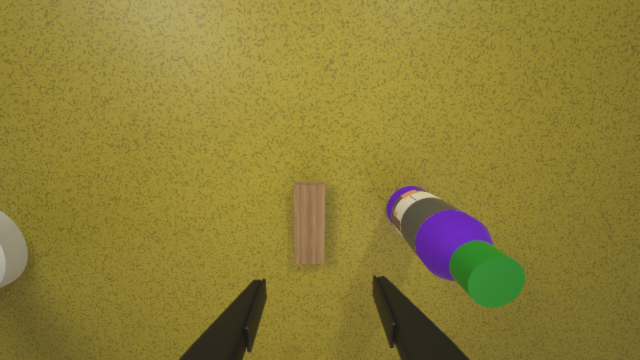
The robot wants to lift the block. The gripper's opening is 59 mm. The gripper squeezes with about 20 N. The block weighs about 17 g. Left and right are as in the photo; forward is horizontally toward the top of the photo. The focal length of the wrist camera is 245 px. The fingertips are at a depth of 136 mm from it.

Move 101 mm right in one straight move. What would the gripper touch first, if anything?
The bottle
